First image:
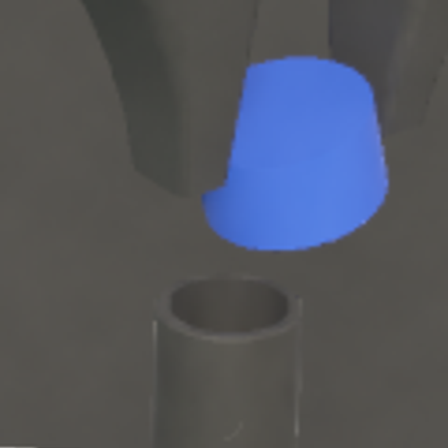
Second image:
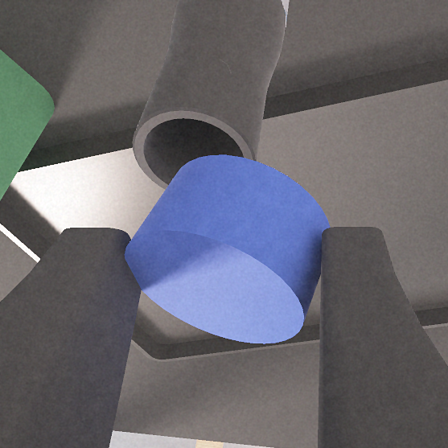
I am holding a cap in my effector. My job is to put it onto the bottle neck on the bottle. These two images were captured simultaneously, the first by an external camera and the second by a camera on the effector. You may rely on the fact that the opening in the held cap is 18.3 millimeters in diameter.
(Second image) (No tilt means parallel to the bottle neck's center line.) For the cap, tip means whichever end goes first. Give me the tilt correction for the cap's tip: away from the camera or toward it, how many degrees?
Away from the camera, 6°

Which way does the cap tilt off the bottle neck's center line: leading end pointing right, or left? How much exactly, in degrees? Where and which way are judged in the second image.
right, 14°

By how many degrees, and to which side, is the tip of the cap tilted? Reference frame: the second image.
14° to the right

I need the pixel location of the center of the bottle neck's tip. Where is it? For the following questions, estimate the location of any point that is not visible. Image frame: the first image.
[228, 305]

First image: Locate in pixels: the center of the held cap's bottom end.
[296, 196]

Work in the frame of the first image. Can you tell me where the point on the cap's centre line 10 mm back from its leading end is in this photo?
[282, 124]

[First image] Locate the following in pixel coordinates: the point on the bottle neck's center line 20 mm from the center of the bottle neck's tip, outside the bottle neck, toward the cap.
[234, 143]

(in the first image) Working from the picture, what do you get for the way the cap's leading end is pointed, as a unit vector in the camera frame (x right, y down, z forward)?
[0.21, 0.75, 0.62]

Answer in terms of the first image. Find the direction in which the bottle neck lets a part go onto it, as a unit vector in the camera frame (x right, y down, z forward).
[0.00, 0.87, 0.50]

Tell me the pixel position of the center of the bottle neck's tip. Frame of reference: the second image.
[194, 159]

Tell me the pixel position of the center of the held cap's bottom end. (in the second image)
[252, 218]

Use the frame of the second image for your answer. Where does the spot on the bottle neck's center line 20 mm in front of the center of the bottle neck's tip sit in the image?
[163, 275]

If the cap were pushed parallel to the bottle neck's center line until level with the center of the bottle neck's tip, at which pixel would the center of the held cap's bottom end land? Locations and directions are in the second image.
[260, 160]

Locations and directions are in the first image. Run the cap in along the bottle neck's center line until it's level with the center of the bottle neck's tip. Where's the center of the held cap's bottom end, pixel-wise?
[292, 284]
